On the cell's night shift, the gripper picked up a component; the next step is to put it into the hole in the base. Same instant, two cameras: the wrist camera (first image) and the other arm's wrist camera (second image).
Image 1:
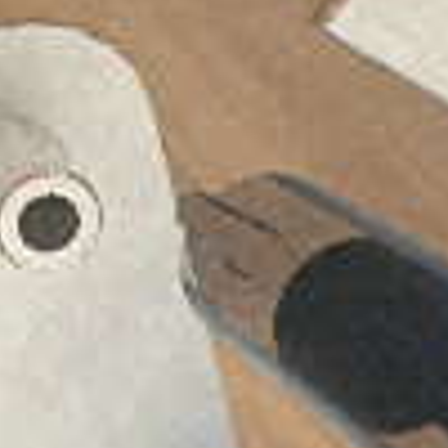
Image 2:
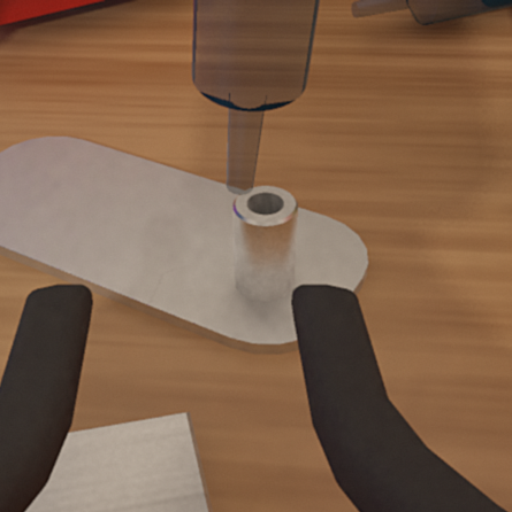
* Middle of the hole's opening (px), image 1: (48, 223)
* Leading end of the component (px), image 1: (194, 211)
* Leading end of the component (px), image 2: (239, 185)
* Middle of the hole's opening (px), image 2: (265, 203)
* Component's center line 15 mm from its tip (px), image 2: (248, 91)
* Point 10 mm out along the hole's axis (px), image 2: (266, 145)
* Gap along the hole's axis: 10.5 mm
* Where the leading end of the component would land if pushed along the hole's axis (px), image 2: (240, 247)
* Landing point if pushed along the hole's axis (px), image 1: (162, 169)

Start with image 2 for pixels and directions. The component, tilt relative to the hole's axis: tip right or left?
Left

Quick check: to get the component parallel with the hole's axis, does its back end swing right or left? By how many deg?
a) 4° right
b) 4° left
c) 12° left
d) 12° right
b

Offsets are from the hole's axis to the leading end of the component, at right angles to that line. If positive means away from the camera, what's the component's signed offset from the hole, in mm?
-10.1 mm

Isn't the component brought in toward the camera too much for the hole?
Yes

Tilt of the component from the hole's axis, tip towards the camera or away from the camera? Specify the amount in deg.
7° away

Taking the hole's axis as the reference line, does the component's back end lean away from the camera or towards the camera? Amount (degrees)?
7° towards

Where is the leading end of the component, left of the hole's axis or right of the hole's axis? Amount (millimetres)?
3.5 mm left
